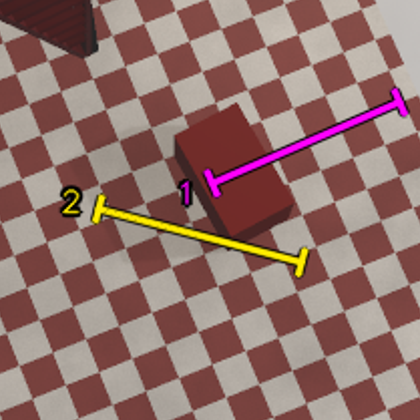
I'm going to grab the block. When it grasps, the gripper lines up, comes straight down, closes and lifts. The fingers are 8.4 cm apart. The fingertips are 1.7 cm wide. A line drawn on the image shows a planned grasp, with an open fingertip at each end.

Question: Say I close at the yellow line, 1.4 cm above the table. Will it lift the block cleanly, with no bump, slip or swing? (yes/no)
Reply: no
